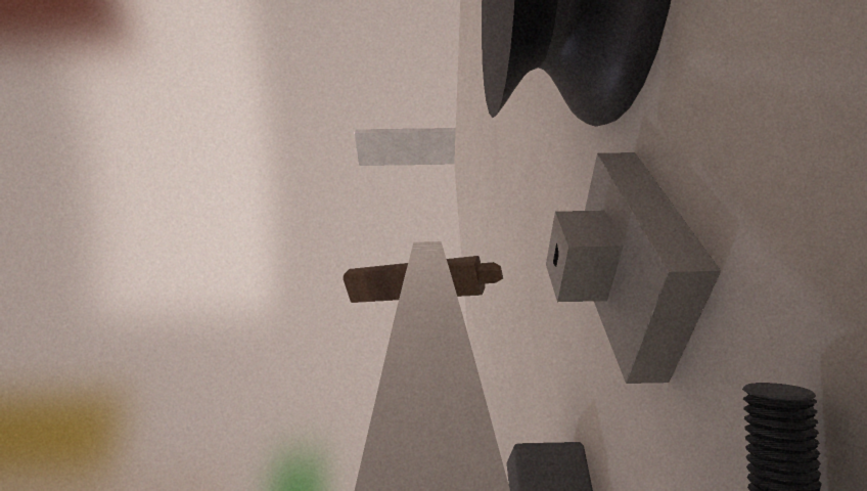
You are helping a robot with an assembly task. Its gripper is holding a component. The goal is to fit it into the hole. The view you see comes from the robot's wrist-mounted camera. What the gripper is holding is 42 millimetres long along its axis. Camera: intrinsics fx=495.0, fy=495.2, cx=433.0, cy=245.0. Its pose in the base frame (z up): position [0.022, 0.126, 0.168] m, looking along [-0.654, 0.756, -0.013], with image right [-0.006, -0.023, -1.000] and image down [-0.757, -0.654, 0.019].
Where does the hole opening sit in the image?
(556, 256)

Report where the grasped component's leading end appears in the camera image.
(501, 273)

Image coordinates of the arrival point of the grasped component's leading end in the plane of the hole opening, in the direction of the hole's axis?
(550, 272)

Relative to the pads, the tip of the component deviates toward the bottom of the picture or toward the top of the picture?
Up

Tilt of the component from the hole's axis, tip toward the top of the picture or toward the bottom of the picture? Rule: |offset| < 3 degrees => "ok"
Up

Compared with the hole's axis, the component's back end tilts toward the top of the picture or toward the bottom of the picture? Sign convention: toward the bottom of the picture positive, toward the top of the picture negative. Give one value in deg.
+3.8

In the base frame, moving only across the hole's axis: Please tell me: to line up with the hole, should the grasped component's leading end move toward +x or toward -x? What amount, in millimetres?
+x, 6.5 mm

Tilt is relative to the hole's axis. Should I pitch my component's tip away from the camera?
Yes.

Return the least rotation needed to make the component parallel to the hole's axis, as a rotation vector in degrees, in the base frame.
[13, 17, 0]

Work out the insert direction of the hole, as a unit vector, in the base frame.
[0.00, 0.00, -1.00]

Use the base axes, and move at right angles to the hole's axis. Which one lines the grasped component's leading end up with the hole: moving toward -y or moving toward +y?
-y

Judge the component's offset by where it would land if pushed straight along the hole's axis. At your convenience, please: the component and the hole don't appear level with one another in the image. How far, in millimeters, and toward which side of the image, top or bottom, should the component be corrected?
Toward the top, 3.8 mm

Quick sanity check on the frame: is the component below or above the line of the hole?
Below

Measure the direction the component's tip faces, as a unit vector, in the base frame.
[0.30, -0.22, -0.93]

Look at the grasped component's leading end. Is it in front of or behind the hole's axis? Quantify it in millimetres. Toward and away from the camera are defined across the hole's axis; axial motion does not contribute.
Behind, 5.4 mm

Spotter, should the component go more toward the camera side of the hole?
Yes

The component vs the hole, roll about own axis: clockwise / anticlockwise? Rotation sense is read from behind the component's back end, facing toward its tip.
Anticlockwise

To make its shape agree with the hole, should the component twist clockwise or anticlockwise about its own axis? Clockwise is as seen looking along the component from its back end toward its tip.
Clockwise
